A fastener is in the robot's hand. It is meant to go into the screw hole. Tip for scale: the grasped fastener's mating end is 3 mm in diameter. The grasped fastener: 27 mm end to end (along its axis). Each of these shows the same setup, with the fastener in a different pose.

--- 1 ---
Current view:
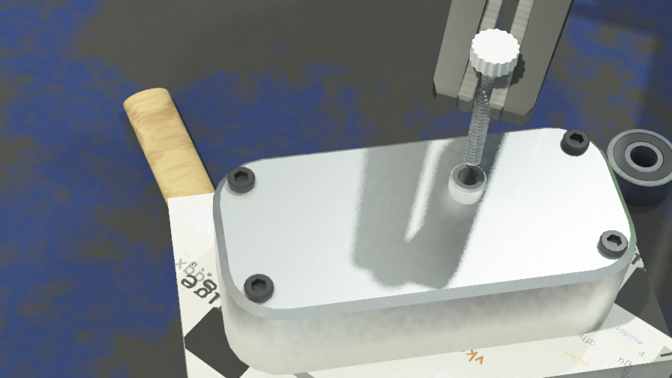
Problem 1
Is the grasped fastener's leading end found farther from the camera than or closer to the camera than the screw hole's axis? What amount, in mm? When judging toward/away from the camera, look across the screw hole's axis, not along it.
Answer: 0.0 mm

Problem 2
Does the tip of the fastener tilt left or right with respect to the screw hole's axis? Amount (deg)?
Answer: 0 degrees

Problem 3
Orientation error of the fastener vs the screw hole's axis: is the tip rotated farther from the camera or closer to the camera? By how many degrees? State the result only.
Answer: 0 degrees

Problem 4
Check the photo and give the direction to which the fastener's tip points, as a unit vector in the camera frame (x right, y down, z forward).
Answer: [-0.04, 0.60, 0.80]

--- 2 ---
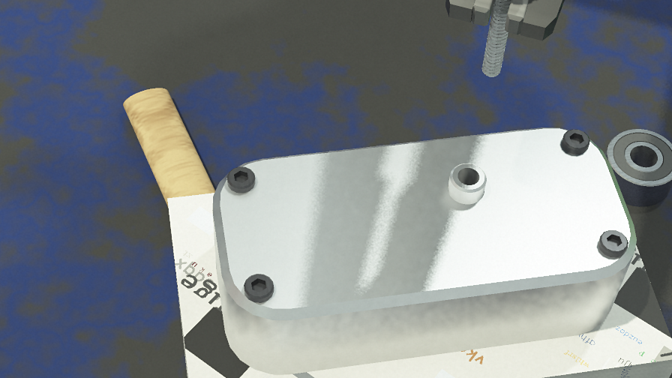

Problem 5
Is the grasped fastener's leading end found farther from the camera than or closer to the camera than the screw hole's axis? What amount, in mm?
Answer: farther, 2.0 mm

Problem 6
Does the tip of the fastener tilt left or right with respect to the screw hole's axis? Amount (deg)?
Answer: right, 1 degree

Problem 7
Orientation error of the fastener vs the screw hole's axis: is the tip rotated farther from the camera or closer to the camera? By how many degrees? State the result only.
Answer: farther, 7 degrees

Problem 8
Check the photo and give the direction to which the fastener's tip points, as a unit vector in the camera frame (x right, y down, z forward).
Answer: [0.00, 0.49, 0.87]

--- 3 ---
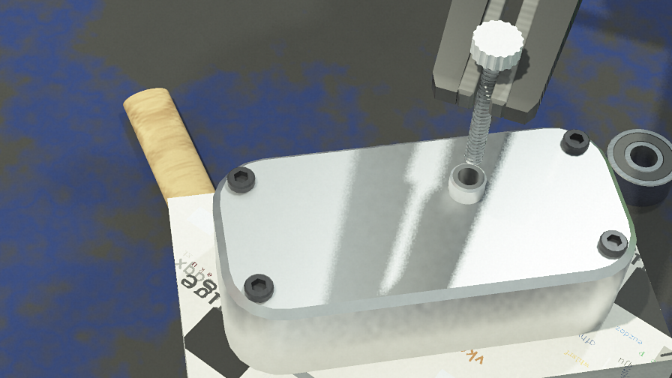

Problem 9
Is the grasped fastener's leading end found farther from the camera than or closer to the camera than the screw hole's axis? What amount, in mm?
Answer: closer, 6.5 mm

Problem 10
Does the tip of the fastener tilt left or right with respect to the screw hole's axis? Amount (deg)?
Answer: 0 degrees

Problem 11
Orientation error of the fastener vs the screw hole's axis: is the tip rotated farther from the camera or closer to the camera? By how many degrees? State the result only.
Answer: 0 degrees

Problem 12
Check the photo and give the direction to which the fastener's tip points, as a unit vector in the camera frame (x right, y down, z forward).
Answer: [-0.04, 0.60, 0.80]

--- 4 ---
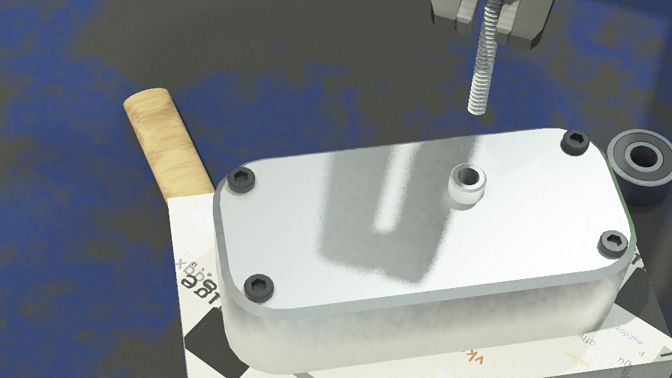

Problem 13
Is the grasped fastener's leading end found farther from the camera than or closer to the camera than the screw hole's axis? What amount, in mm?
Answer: farther, 2.3 mm

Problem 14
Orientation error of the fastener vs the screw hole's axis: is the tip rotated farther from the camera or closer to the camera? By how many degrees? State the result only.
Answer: closer, 11 degrees

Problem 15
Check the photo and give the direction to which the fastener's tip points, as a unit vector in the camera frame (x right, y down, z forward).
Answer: [-0.06, 0.73, 0.68]

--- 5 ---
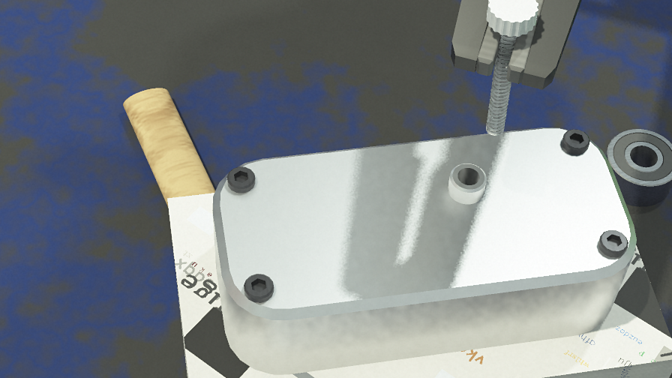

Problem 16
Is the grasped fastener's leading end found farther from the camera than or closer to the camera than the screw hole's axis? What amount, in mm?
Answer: closer, 0.2 mm

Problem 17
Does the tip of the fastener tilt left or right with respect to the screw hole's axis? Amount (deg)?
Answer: right, 3 degrees

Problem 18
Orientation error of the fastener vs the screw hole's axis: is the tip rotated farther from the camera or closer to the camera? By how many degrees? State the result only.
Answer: closer, 1 degree

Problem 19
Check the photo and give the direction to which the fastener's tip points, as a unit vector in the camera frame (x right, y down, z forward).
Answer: [0.00, 0.61, 0.79]

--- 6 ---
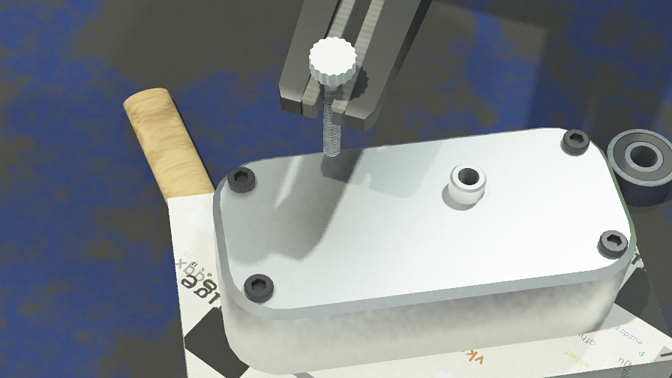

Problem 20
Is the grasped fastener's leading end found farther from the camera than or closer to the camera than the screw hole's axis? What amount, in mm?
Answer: farther, 1.6 mm

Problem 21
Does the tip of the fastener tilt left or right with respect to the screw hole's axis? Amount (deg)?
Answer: right, 1 degree

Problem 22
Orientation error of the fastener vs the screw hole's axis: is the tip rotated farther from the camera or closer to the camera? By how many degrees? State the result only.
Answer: farther, 7 degrees

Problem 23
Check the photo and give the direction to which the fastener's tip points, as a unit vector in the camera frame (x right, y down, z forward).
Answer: [-0.01, 0.49, 0.87]

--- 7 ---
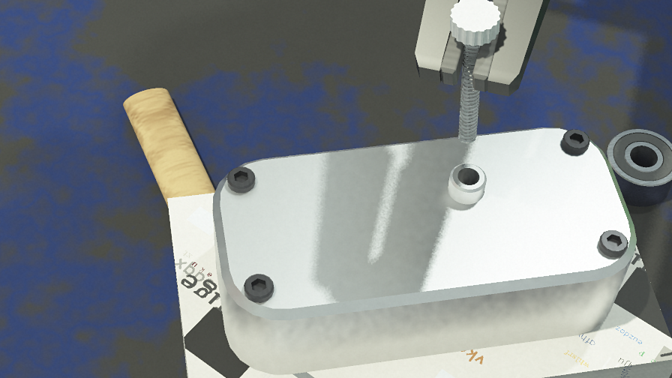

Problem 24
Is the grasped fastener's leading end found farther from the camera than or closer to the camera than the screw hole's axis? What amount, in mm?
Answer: closer, 1.4 mm

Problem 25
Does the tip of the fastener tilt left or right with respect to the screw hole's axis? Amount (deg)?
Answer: right, 5 degrees

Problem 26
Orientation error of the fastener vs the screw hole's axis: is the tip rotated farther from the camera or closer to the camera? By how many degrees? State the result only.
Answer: 0 degrees

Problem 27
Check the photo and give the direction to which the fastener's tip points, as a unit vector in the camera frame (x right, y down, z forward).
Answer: [0.04, 0.62, 0.79]

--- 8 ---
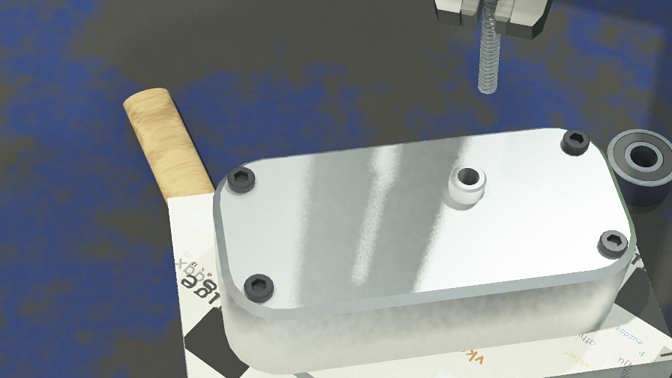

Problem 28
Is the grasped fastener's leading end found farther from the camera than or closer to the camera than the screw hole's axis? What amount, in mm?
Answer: 0.0 mm

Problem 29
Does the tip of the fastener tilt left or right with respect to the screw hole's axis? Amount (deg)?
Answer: right, 5 degrees

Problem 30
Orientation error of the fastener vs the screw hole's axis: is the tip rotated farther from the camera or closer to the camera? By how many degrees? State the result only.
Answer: 0 degrees

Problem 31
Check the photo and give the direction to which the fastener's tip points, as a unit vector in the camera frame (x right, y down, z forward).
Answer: [0.05, 0.62, 0.79]
